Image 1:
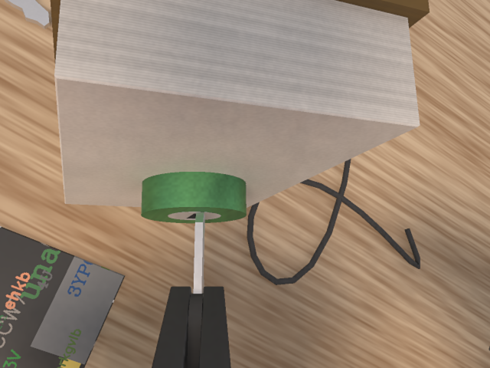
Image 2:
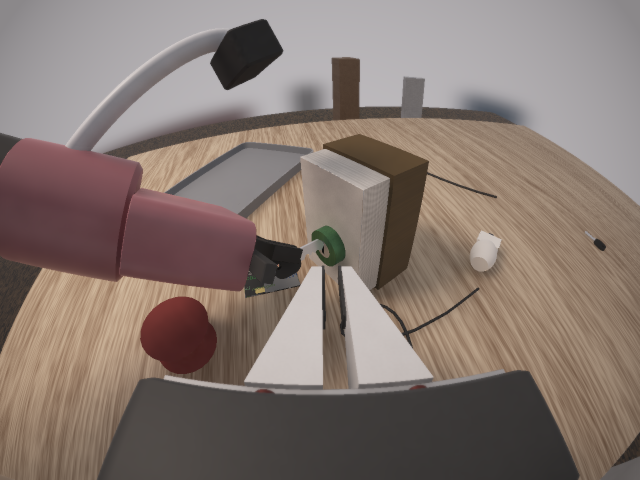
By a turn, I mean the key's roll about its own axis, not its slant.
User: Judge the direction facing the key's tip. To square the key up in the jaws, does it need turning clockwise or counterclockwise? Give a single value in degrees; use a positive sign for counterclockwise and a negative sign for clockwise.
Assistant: 0

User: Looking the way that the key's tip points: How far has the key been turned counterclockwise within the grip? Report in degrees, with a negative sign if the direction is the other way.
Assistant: 0
